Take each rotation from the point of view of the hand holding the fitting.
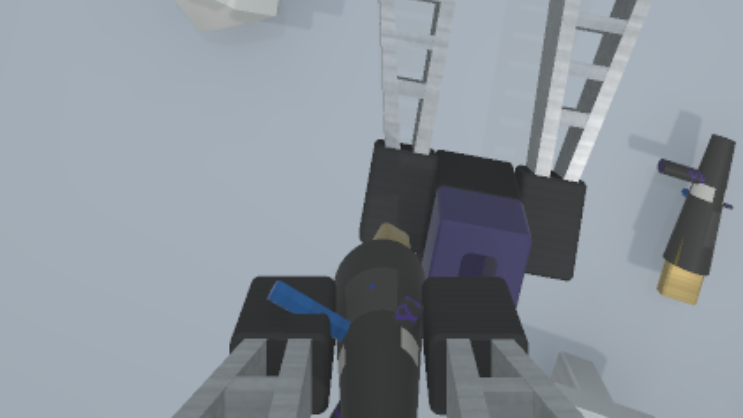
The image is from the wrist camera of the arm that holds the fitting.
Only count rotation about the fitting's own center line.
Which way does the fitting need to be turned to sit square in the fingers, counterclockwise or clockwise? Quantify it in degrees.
31° counterclockwise
